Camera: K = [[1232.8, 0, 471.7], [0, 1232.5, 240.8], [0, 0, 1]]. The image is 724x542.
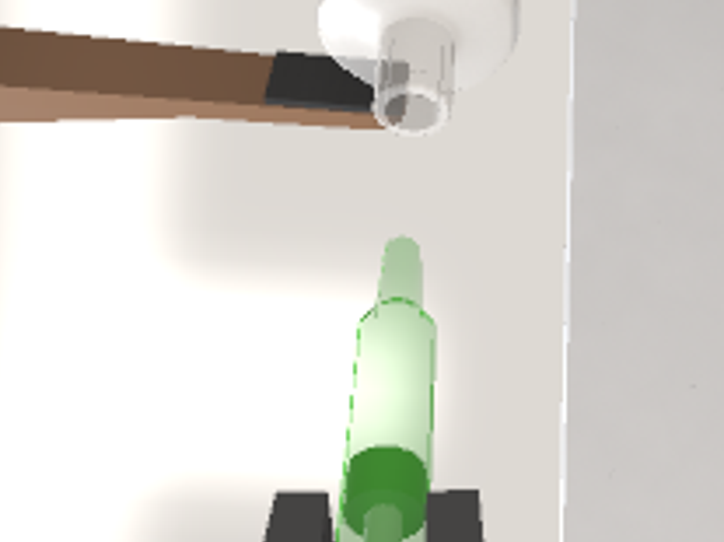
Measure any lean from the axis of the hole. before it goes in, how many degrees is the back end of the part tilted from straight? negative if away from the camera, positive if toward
+14.6°
